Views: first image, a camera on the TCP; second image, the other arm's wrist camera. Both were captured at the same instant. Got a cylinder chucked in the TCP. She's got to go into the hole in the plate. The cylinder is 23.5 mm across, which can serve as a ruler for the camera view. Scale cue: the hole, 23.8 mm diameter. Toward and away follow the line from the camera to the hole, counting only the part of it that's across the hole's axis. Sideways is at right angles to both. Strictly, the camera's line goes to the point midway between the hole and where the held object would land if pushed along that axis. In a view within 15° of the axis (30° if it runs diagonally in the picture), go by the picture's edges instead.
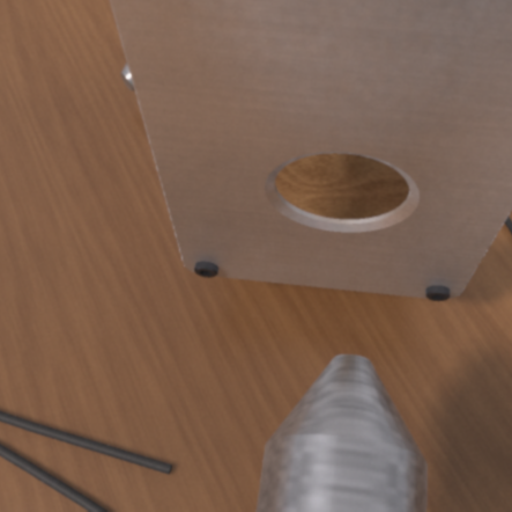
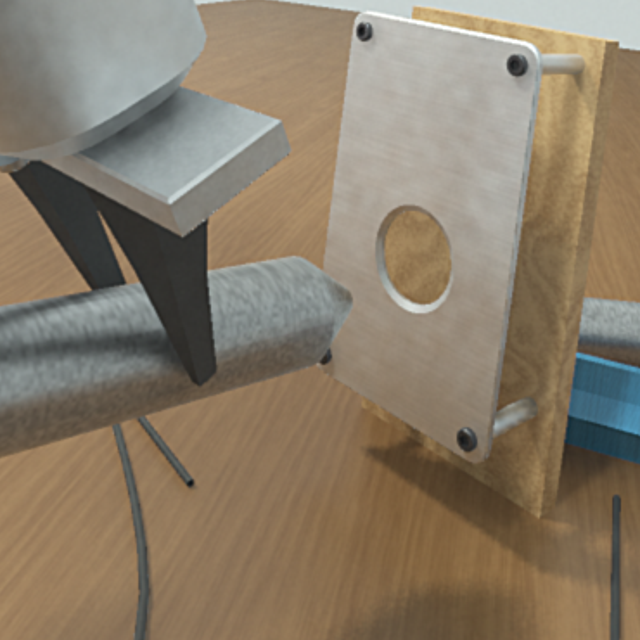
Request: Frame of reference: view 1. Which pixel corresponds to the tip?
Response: (352, 361)

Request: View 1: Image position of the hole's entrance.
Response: (341, 195)

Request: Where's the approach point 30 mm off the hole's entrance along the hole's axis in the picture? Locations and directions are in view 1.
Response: (328, 366)

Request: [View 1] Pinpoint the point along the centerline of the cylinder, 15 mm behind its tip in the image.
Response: (344, 462)

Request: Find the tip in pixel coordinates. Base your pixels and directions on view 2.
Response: (344, 300)

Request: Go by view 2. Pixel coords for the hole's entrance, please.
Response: (413, 258)

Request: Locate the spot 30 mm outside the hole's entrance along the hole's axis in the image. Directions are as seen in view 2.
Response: (327, 280)

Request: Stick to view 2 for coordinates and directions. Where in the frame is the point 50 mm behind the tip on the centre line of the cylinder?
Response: (152, 344)

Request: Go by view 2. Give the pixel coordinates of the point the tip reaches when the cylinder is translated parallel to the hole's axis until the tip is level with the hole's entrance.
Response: (422, 278)

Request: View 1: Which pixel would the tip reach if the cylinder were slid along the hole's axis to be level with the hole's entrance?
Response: (360, 209)

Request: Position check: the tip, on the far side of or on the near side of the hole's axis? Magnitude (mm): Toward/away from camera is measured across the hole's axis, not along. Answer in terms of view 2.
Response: near side, 1 mm

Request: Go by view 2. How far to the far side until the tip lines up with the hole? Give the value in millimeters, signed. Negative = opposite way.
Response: 1

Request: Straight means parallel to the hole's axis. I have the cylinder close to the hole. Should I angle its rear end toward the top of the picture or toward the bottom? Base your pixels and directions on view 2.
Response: Bottom

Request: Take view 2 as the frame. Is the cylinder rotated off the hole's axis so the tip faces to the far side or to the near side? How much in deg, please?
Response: near side, 0.2°

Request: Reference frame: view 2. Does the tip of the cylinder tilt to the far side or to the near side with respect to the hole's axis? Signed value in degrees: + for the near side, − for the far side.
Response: 0.2

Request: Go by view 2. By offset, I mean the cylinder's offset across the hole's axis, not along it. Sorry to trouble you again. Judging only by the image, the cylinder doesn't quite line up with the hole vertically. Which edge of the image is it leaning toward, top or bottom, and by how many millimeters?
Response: Bottom, 5 mm
